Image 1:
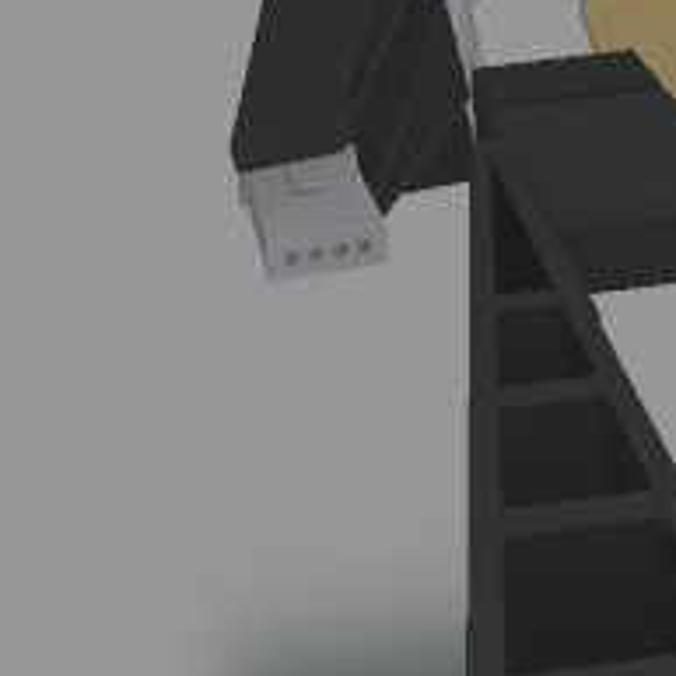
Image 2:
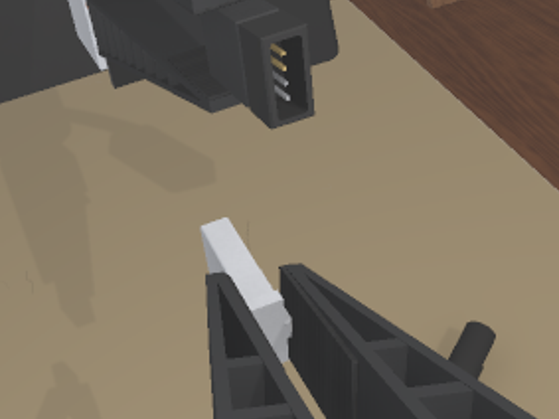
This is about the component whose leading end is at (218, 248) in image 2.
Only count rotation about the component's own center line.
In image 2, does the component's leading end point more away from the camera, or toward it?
away
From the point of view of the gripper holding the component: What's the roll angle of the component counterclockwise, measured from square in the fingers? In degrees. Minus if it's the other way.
11
